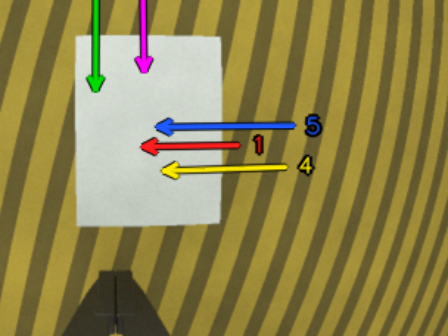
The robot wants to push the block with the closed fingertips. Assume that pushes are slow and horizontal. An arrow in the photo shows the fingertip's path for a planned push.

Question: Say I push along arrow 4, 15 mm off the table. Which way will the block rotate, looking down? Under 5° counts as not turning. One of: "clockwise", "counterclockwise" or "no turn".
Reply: clockwise
